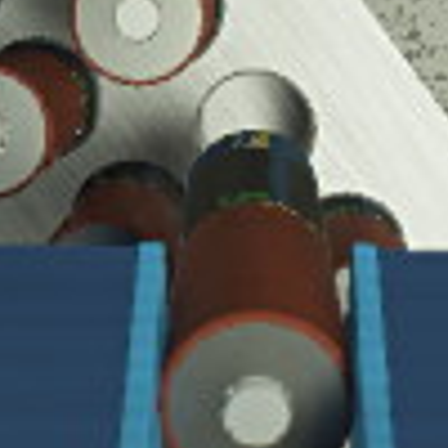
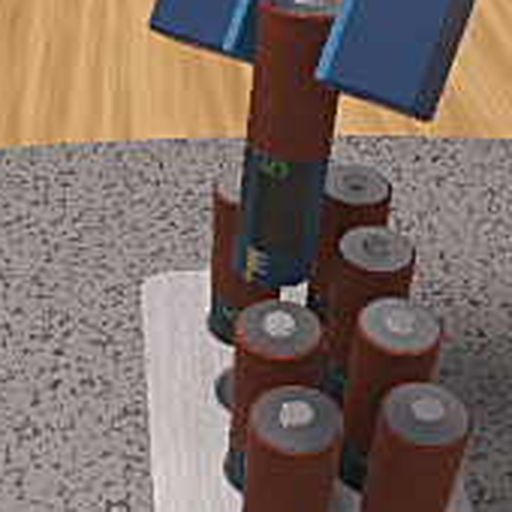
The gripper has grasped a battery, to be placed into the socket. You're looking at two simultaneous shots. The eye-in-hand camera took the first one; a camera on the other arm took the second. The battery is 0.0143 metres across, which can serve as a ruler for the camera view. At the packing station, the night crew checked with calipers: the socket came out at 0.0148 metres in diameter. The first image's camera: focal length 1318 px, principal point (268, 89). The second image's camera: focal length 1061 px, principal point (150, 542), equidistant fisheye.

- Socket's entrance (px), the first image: (254, 130)
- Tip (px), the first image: (252, 192)
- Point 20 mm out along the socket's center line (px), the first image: (254, 152)
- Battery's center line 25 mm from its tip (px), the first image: (254, 277)
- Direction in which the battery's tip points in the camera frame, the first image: [-0.02, -0.23, 0.97]
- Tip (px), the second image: (272, 268)
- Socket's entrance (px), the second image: (254, 389)
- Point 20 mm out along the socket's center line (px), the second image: (260, 313)
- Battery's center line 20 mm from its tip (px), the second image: (285, 169)
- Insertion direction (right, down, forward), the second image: [0.02, 0.59, 0.81]
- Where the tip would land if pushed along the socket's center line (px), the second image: (263, 381)
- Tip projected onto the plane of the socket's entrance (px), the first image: (253, 154)
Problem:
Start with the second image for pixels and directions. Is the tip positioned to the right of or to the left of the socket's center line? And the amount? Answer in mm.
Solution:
1.6 mm right
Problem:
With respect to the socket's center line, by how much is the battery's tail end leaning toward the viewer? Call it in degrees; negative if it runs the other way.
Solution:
-7
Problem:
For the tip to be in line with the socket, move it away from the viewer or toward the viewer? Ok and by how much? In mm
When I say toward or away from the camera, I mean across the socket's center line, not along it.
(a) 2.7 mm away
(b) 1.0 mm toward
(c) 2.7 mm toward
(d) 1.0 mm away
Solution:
c
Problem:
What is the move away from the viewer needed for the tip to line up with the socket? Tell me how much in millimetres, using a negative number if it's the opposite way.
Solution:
-2.7
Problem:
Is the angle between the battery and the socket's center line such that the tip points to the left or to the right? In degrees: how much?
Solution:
3° left
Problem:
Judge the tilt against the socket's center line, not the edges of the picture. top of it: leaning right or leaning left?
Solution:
right
